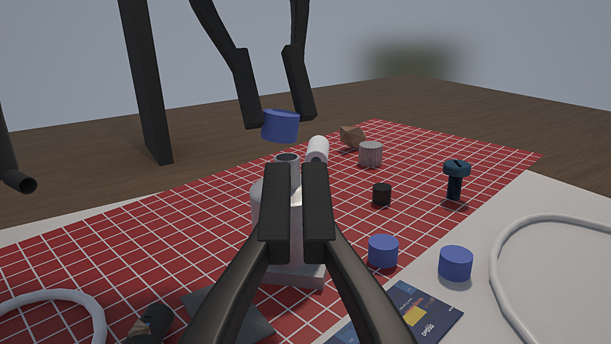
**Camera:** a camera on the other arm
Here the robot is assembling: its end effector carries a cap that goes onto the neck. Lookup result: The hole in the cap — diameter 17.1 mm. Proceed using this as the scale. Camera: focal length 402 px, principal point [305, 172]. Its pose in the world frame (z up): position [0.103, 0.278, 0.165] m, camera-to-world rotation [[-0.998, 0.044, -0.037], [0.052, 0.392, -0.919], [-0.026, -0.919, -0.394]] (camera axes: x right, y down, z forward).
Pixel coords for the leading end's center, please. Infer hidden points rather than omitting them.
[278, 138]
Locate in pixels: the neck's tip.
[286, 156]
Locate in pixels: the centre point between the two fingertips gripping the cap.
[282, 122]
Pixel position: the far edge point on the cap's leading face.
[278, 134]
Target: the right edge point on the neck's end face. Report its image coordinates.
[299, 156]
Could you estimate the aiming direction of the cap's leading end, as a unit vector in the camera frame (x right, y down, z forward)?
[-0.14, 0.94, 0.31]
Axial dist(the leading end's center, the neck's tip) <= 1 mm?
No
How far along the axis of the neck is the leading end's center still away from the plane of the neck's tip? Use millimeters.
18.6 mm
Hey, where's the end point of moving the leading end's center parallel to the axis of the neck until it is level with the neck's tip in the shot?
[280, 169]
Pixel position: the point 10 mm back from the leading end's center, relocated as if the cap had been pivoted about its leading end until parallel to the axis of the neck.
[277, 121]
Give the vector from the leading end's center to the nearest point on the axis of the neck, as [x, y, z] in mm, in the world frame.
[-3.8, -20.1, 0.0]
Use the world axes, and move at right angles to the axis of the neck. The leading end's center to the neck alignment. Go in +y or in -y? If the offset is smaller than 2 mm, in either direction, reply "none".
-y
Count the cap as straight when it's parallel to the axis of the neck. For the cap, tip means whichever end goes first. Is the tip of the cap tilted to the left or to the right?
The tip is tilted to the left.
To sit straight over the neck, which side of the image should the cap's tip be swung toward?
Right
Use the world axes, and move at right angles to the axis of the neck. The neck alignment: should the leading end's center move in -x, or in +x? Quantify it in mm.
-x, 3.8 mm
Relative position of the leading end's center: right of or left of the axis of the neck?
Left
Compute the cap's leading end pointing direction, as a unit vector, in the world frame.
[0.17, 0.08, -0.98]
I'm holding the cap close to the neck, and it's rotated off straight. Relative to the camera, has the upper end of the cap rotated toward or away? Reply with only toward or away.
away
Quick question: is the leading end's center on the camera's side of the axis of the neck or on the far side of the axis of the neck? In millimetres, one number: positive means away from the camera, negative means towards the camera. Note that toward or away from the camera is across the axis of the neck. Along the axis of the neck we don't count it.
-20.0
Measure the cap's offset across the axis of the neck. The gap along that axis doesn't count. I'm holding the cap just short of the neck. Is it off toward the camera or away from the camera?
It's off toward the camera.
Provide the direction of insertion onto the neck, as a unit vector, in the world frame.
[0.00, 0.00, -1.00]
